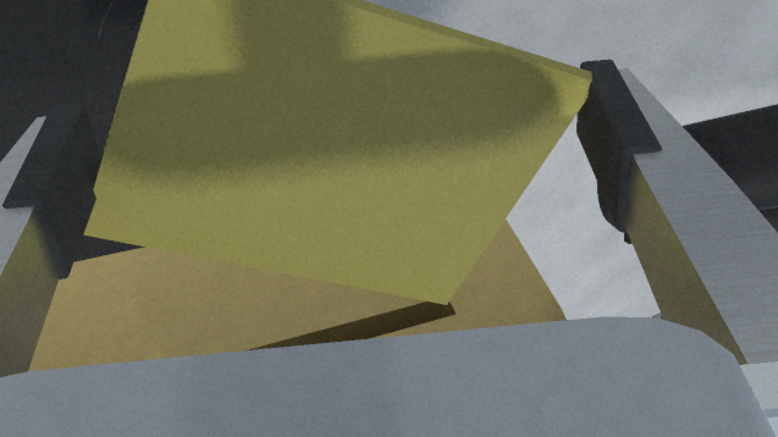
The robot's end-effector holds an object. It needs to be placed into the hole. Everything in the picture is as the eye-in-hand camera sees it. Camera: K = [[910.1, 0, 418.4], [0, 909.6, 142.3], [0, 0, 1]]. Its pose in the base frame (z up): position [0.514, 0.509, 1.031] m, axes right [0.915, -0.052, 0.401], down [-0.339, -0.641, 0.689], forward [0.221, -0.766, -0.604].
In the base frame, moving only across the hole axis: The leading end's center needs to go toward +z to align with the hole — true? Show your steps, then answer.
Move to the right ≈ 3.8 mm, along [0.89, -0.22, 0.40]
Move away from the viewer ≈ -5.0 mm, along [0.39, -0.10, -0.92]
z: 3.8 × 0.4 + -5.0 × -0.92 = 6.1 mm
Final answer: yes
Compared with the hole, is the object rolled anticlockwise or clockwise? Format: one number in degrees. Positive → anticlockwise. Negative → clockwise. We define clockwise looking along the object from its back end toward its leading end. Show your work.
Across its leading end, its midline runs from (81,228) to (445,299)
Matched to the hole, that would run from (81,279) to (430,257)
So it's rolled about 18° clockwise
Final answer: -18
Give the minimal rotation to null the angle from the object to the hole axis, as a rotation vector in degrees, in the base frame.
[0, 0, 15]
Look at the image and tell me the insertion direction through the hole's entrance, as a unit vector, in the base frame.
[-0.24, -0.97, 0.00]
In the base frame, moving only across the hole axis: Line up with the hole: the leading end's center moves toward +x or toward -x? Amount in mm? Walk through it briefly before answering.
Move to the right ≈ 3.8 mm, along [0.89, -0.22, 0.40]
Move away from the viewer ≈ -5.0 mm, along [0.39, -0.10, -0.92]
x: 3.8 × 0.89 + -5.0 × 0.39 = 1.4 mm
Final answer: 1.4 mm +x
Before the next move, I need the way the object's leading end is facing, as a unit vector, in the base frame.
[-0.49, -0.87, 0.00]
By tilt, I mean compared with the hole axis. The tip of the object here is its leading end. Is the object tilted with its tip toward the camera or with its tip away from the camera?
It's tilted 6° with its tip toward the camera.
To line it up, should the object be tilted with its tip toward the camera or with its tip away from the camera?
Tilt it 6° with its tip away from the camera.
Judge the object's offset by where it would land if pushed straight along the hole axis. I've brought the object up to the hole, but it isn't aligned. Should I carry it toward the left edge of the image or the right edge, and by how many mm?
The right edge, 3.8 mm
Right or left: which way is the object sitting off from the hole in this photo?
left
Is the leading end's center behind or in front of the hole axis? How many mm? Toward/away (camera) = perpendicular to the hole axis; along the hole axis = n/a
5.0 mm behind
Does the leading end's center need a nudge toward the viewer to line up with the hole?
yes
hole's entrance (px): (289,349)
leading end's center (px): (276,266)
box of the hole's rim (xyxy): [96, 296, 456, 413]
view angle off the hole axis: 32 degrees
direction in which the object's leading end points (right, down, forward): [-0.41, 0.72, 0.56]
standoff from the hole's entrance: 16.0 mm
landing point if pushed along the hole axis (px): (270,322)
